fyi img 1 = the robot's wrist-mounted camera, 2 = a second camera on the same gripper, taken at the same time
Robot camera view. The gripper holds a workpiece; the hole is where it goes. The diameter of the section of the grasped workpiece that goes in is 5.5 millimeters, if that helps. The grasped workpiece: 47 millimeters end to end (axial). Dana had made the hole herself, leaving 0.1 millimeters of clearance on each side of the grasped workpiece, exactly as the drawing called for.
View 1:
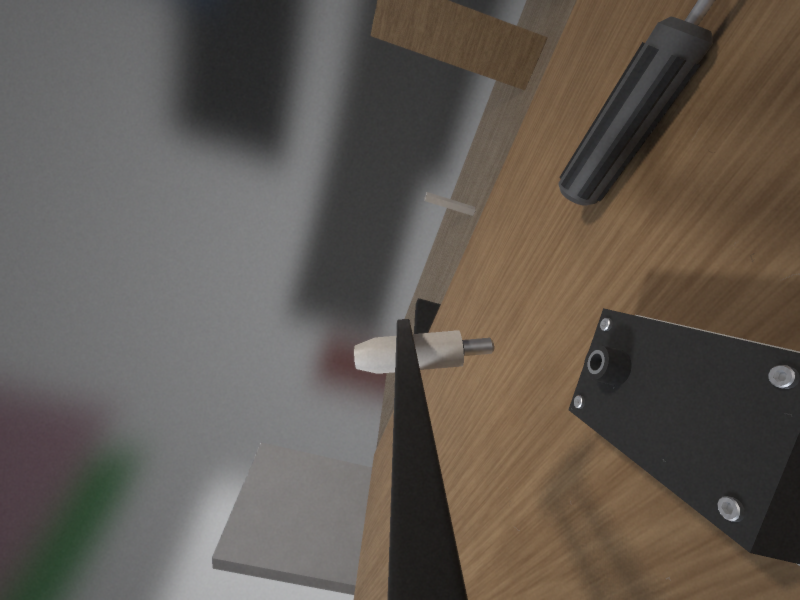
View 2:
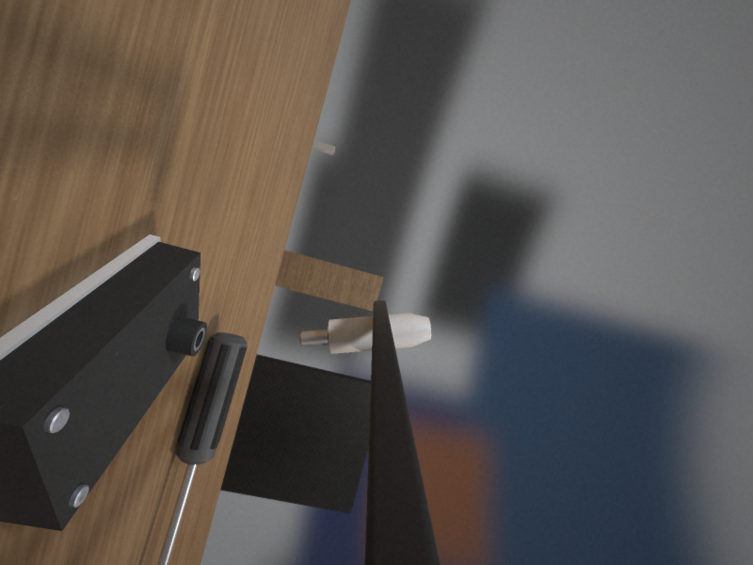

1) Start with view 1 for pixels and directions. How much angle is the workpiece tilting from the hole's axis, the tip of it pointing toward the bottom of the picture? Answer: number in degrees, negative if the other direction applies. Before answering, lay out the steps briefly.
Tip at [492, 345]
30 mm back along its center line: [404, 353]
If it were straight, that would be at [408, 322]
The difference has a component of 31.0 px toward the bottom of the picture
At about 2.99 px/mm, that's 31.0 / 2.99 = 10.4 mm
Its tail end leans asin(10.4 / 30) = 20° that way, so its tip points toward the top of the picture
Answer: -20

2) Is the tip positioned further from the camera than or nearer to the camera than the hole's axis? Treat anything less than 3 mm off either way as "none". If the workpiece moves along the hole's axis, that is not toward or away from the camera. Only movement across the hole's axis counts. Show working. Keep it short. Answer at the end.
View 1: tip at [492, 345], hole at [595, 362]
View 2: tip at [300, 339], hole at [199, 339]
Let g be the gap along the axis, d the offset away from view 1's camera, and s the offset downward in view 1
s ≈ 3.8 mm
In view 1 it looks 30.8 mm out along the axis: 0.82 g + 0.58 d - 0.01 s = 30.8
In view 2 it looks -8.0 mm across the axis (down is positive): -0.81 d - 0.59 s = -8.0
Solving: g = 32.6 mm, d = 7.1 mm
Answer: Further

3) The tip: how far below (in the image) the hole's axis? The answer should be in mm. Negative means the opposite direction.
3.8

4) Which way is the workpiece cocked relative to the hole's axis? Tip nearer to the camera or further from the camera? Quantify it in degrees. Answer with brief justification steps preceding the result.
If it were straight, the workpiece would be seen about 69° from end-on
It's seen about 77° from end-on
Its tail end leans 77 - 69 = 8° further from the camera, so its tip points nearer to the camera
Answer: Nearer, 8°
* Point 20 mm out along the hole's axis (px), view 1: [540, 346]
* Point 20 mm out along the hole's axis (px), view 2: [258, 352]
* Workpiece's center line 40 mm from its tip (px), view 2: [411, 329]
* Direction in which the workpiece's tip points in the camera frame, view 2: [-1.00, 0.09, 0.00]
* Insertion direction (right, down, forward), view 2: [-0.96, -0.26, -0.13]
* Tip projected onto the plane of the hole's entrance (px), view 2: [208, 317]
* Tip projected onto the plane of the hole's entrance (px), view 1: [580, 369]
